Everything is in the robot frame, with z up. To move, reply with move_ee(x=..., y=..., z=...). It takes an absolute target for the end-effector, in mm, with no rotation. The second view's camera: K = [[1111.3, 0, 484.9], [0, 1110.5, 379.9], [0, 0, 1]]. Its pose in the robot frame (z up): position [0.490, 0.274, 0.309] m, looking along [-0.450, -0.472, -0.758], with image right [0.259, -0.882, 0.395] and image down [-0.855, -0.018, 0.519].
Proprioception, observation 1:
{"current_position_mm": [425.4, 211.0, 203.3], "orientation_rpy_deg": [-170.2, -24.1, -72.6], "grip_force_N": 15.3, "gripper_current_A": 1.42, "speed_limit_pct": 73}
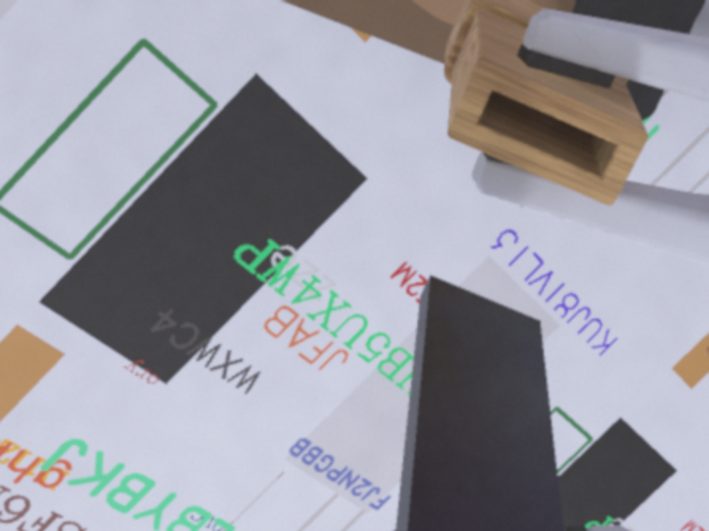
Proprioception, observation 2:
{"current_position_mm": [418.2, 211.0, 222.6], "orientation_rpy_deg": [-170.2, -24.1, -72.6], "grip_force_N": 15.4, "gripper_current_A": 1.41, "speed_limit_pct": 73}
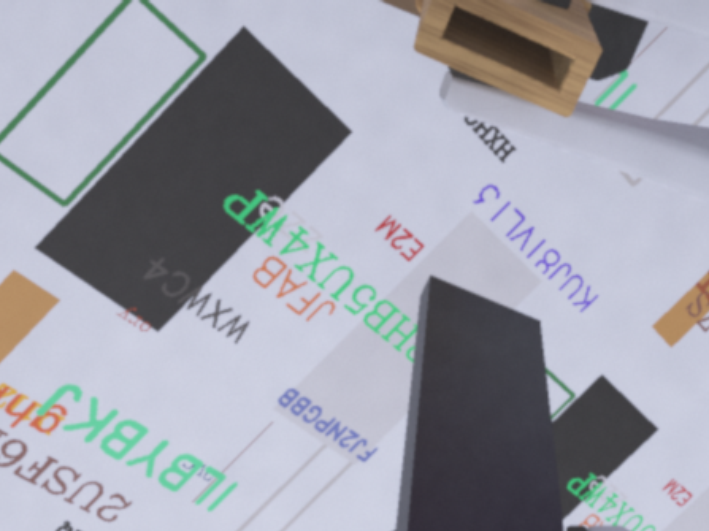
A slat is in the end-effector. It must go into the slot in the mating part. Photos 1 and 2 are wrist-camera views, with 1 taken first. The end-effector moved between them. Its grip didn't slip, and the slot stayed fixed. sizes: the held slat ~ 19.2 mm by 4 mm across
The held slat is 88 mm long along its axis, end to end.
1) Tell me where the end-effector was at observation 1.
[425.4, 211.0, 203.3]

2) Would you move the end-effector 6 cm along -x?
move_ee(x=358.2, y=211.0, z=222.6)
